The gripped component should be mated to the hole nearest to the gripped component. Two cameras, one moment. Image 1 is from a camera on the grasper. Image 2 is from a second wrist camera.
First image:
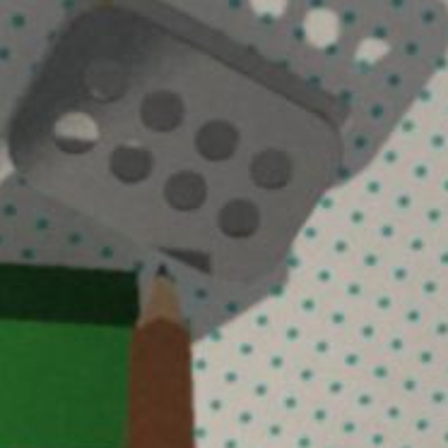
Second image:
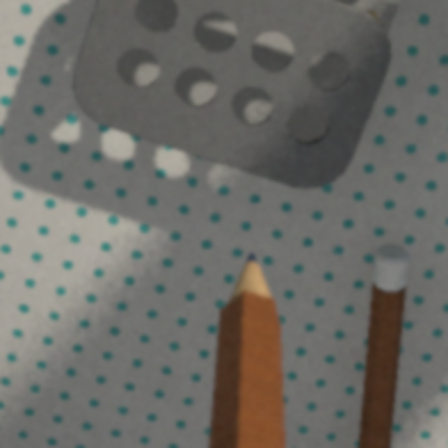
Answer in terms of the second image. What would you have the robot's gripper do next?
Swing the gripped component's rear end 3° away from the viewer, pivoting on its leading end. Then push it straight in.
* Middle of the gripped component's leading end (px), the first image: (162, 265)
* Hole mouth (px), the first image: (162, 110)
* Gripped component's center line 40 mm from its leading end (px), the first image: (161, 419)
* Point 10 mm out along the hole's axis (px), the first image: (162, 125)
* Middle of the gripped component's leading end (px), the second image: (251, 255)
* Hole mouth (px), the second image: (252, 106)
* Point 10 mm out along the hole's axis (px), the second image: (252, 120)
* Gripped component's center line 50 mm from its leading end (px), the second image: (248, 421)
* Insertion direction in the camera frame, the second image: [-0.02, -0.27, 0.96]
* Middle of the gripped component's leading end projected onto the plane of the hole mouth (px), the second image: (252, 106)
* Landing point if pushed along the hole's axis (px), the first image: (162, 110)
